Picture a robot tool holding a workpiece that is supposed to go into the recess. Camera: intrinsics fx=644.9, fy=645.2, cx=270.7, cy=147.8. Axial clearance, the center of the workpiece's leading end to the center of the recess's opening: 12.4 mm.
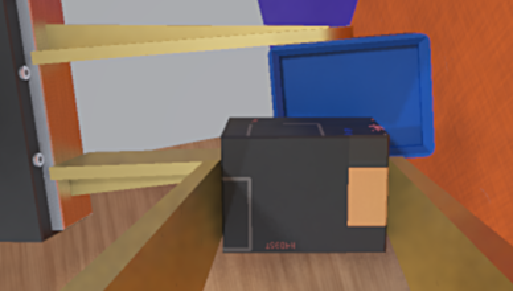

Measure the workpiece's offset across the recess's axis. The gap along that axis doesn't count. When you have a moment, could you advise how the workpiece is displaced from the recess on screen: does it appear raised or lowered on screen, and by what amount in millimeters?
Lowered, 19.1 mm

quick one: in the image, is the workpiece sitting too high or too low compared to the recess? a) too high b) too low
b

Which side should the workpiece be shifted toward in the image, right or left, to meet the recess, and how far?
Right, 16.2 mm

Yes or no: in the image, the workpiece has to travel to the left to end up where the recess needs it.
No

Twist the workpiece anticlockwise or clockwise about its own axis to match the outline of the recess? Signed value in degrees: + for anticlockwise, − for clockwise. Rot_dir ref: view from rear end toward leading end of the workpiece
+5

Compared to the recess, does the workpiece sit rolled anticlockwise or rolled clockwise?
Clockwise

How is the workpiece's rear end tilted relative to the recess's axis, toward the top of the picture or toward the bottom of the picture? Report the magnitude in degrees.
0°

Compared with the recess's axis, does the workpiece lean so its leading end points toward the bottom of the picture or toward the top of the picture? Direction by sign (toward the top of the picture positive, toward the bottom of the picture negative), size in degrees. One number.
0

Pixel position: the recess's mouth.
[351, 101]

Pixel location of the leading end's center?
[300, 167]

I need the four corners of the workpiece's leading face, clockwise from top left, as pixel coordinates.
[231, 119], [369, 118], [366, 214], [233, 214]

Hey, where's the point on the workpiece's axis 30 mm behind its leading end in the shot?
[304, 192]

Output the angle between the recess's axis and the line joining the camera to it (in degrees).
8°

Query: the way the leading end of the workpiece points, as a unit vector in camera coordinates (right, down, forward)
[0.01, -0.19, 0.98]

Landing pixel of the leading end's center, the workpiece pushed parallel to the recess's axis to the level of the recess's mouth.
[301, 159]

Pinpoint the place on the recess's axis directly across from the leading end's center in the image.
[353, 106]
